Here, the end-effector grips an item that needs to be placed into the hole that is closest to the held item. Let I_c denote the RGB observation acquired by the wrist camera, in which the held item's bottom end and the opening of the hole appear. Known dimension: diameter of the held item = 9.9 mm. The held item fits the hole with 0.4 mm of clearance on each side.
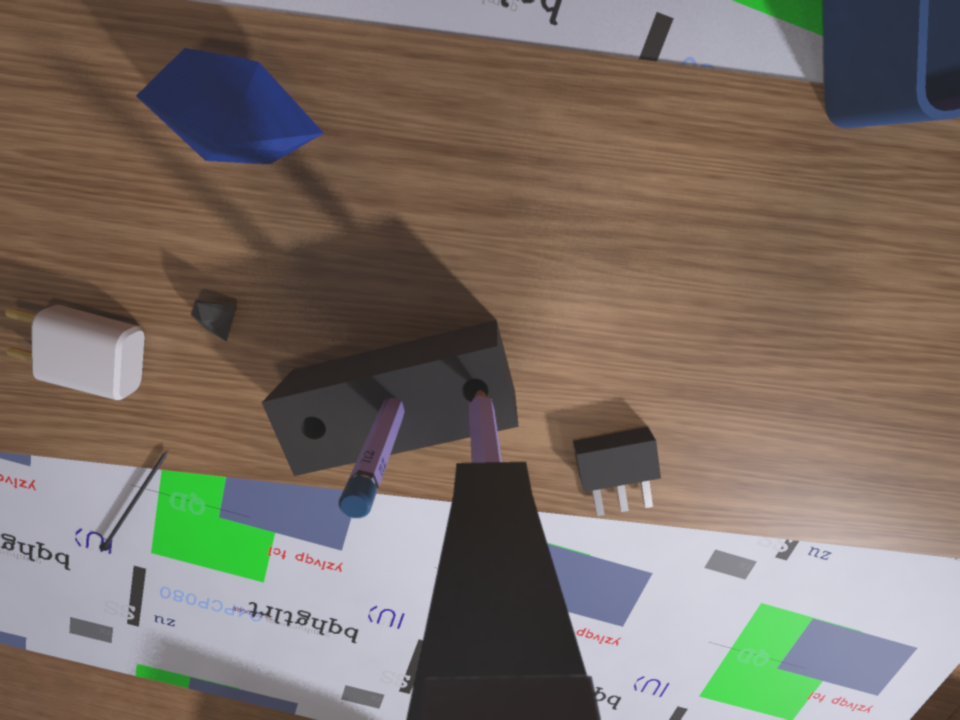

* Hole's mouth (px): (475, 390)
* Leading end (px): (479, 389)
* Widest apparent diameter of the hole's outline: 26 px
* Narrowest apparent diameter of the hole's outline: 24 px
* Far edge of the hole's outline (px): (474, 402)
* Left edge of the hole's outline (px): (462, 389)
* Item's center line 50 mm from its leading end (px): (486, 453)

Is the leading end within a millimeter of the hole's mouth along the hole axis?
Yes
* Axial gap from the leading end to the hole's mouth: 0 mm
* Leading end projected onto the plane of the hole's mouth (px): (479, 389)

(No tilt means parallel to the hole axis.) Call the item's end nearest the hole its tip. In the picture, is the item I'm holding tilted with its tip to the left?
Yes

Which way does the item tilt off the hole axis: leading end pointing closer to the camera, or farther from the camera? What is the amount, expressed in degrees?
0 deg
